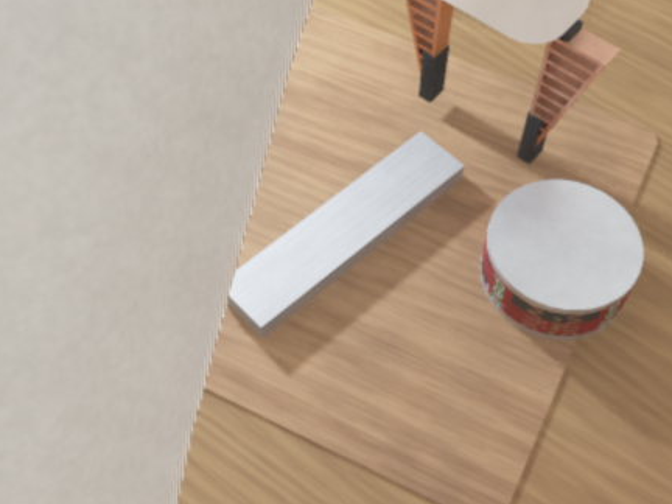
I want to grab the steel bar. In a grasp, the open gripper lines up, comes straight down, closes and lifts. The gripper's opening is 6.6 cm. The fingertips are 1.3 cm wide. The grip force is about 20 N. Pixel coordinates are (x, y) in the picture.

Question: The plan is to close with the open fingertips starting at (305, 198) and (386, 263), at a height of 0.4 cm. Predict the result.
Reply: It's held firmly, and lifts cleanly.
